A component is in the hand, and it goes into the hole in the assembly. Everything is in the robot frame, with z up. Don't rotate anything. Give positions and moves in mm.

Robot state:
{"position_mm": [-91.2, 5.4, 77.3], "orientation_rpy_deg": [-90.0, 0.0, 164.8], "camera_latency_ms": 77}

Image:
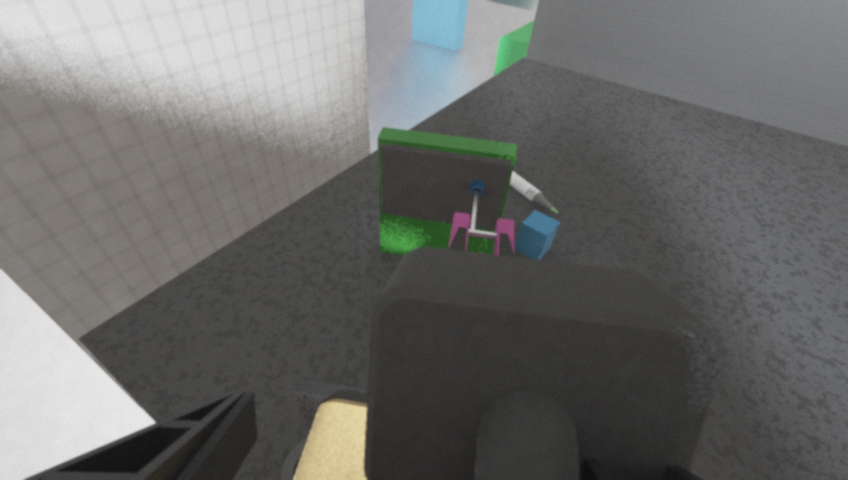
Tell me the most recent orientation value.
[-90.0, 0.0, 164.8]
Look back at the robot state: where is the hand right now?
[-91.2, 5.4, 77.3]
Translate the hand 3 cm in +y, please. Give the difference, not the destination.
[0.0, 30.0, 0.0]
